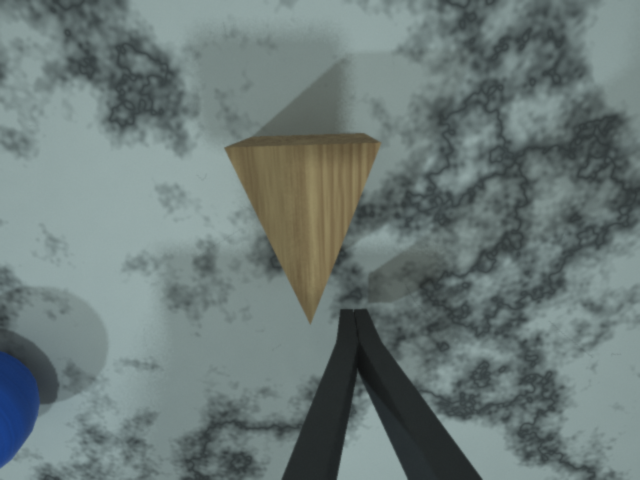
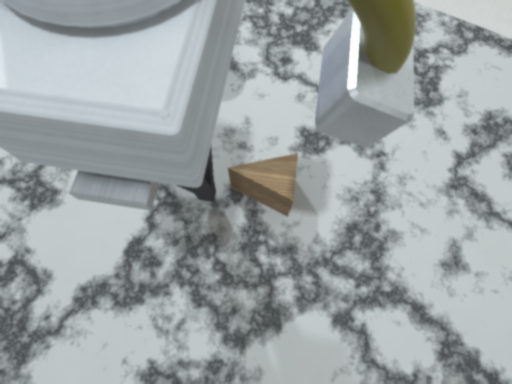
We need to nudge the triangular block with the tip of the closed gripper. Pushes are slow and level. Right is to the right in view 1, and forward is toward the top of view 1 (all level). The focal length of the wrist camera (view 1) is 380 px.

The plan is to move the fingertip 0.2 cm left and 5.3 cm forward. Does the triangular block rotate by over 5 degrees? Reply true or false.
true
